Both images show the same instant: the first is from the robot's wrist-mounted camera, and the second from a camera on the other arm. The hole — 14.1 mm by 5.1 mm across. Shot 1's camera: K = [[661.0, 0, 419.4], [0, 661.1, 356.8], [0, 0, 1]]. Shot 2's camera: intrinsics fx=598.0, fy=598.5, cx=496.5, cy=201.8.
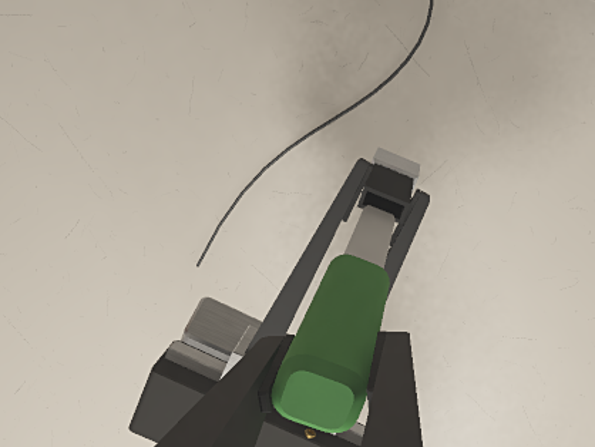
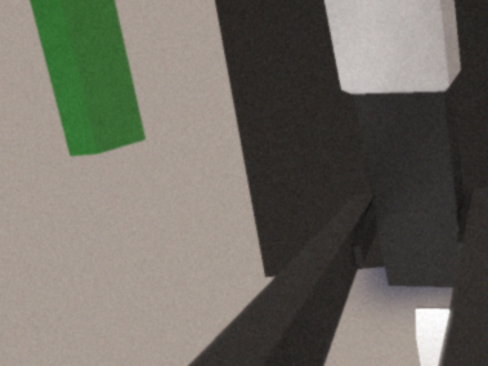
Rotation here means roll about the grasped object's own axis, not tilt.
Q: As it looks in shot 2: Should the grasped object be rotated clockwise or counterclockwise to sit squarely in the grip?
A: Clockwise

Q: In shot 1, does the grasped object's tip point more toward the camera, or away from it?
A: Away

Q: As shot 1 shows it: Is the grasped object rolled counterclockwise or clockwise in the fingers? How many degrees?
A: 25 deg clockwise

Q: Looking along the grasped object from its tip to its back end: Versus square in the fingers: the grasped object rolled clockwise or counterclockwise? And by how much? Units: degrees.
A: 25 deg counterclockwise
